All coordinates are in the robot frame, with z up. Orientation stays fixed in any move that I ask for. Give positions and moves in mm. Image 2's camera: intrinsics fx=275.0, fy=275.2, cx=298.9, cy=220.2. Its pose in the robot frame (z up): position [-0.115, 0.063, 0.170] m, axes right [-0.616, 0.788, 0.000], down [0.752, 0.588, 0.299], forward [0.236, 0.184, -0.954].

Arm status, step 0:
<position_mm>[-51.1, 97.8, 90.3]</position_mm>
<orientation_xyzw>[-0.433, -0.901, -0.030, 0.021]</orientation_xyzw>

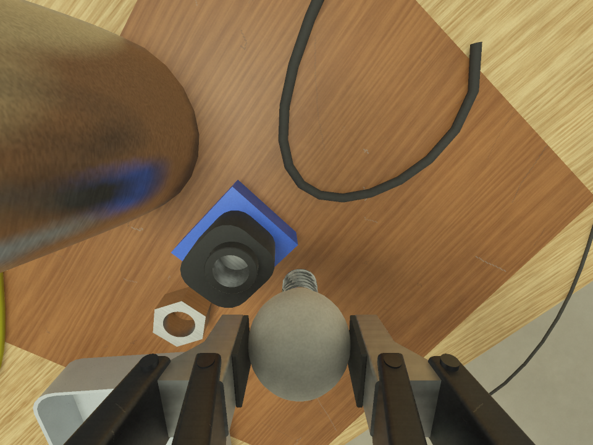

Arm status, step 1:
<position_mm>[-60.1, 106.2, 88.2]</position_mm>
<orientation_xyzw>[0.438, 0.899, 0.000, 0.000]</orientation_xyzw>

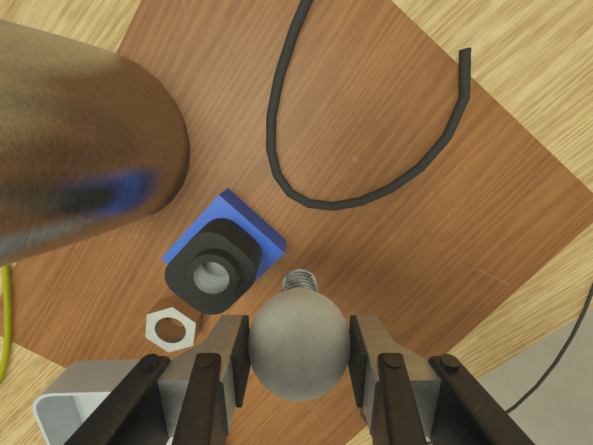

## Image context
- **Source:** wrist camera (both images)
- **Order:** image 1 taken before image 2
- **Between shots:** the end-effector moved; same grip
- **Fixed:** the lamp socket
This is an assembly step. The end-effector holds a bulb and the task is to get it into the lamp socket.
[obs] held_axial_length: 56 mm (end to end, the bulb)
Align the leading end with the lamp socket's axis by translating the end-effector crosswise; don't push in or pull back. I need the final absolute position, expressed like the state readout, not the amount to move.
[-35.6, 70.7, 88.2]
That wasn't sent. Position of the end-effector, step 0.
[-51.1, 97.8, 90.3]
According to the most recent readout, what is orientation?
[0.438, 0.899, 0.000, 0.000]
